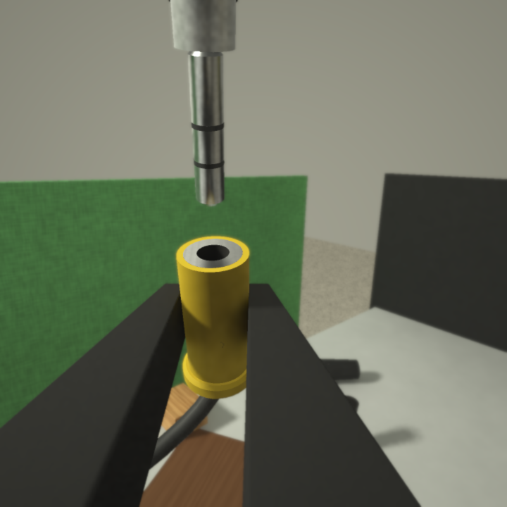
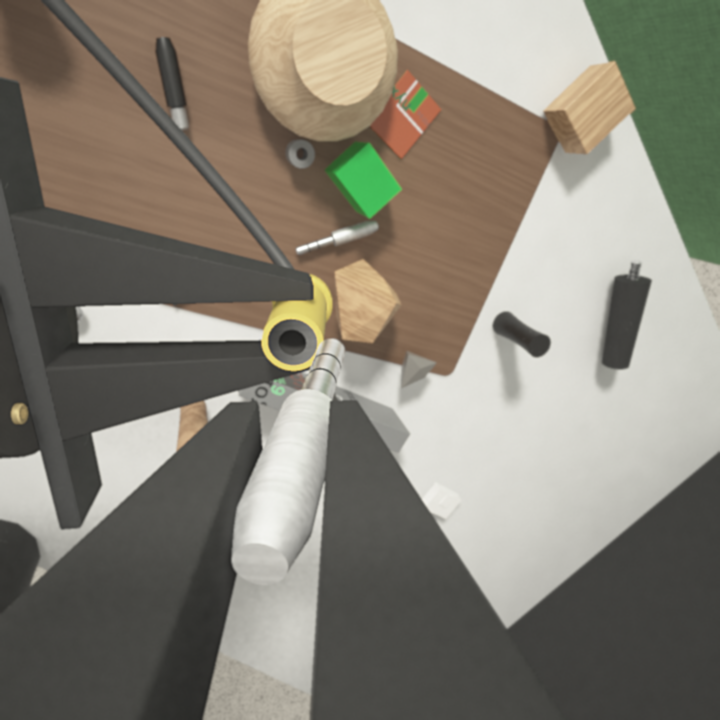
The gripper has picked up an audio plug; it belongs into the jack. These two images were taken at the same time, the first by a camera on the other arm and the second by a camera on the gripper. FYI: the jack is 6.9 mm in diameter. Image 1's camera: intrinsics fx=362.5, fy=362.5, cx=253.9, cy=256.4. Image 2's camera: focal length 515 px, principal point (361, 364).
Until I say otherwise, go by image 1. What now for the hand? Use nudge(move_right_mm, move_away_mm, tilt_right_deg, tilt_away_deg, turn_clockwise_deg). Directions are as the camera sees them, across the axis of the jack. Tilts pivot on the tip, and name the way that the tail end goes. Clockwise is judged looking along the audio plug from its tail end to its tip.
nudge(0.0, -10.1, -1, 7, 0)
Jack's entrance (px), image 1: (213, 252)
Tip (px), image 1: (210, 201)
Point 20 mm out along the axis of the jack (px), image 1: (207, 157)
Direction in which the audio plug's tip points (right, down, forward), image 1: [-0.04, 0.80, 0.60]
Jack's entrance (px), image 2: (292, 342)
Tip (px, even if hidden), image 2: (331, 349)
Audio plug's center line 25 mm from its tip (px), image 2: (314, 401)
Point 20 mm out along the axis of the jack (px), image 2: (283, 376)
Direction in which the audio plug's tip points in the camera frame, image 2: [0.08, -0.43, 0.90]
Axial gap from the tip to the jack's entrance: 7.5 mm
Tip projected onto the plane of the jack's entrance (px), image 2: (332, 338)
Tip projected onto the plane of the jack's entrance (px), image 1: (212, 231)
